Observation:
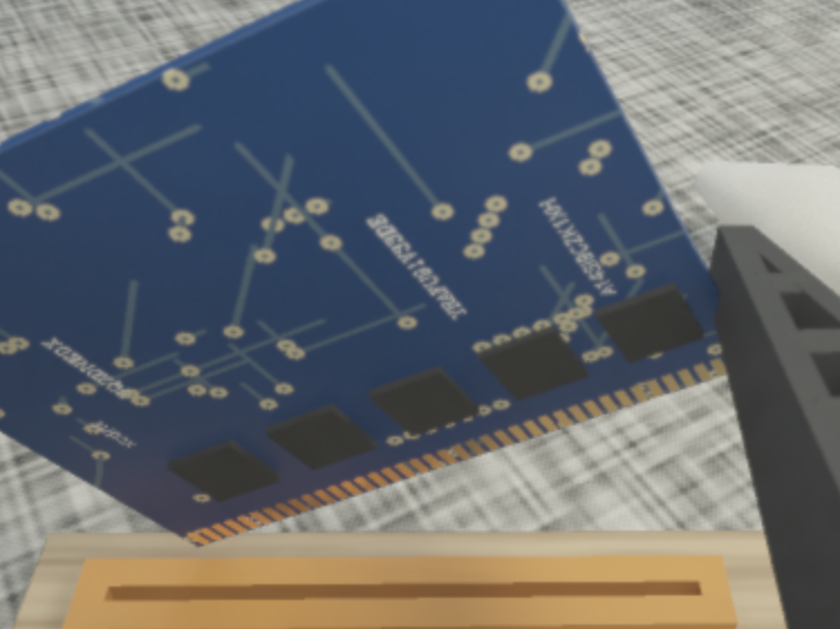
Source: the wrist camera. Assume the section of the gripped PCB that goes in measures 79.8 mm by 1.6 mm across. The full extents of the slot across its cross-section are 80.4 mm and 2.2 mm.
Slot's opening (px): [411, 590]
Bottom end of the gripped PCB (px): [455, 458]
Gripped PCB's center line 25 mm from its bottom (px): [349, 360]
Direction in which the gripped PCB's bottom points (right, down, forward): [0.42, 0.61, 0.67]
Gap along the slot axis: 21.6 mm
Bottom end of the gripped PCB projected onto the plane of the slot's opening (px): [451, 557]
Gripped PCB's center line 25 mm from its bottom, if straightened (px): [462, 315]
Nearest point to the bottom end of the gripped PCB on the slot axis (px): [411, 491]
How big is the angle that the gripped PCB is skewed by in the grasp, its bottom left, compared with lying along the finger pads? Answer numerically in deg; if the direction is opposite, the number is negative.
-28.0
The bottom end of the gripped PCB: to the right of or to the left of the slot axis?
Right
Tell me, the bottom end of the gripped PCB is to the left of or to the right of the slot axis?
Right
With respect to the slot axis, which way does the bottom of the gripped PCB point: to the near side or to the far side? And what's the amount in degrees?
9.7° to the far side
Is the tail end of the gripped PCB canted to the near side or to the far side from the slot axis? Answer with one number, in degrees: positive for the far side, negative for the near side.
-9.7
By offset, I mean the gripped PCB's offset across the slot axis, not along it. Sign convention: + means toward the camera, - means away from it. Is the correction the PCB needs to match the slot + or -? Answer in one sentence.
The correction is +.
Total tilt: 30.9°
